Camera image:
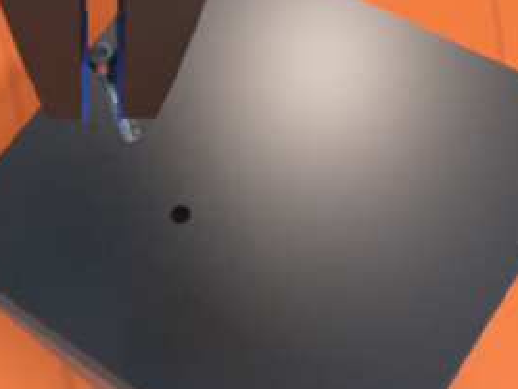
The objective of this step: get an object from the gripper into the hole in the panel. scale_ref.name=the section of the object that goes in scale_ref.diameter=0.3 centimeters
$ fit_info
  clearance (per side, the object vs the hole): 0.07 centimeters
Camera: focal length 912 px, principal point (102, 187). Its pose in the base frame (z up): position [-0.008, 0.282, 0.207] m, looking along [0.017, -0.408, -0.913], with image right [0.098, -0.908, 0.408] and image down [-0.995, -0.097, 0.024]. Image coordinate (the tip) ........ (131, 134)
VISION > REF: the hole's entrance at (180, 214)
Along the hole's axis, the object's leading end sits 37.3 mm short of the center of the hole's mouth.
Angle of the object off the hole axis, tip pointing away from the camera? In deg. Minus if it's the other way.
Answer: -7

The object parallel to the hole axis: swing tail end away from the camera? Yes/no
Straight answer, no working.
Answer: No

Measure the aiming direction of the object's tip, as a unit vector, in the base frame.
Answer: [-0.48, -0.60, -0.64]

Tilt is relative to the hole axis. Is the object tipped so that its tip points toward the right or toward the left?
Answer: Its tip points toward the right.

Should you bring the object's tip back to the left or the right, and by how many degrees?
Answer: The left, 2°

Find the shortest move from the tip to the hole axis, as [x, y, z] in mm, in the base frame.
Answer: [1.7, -3.8, 2.1]

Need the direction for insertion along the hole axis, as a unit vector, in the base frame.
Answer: [-0.39, -0.57, -0.72]

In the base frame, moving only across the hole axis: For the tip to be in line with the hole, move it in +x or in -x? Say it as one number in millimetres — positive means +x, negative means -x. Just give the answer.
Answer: 1.7

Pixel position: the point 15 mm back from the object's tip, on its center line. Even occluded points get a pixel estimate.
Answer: (111, 81)

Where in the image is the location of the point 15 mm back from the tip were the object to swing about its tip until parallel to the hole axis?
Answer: (116, 89)

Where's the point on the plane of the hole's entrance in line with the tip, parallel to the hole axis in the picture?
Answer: (158, 220)
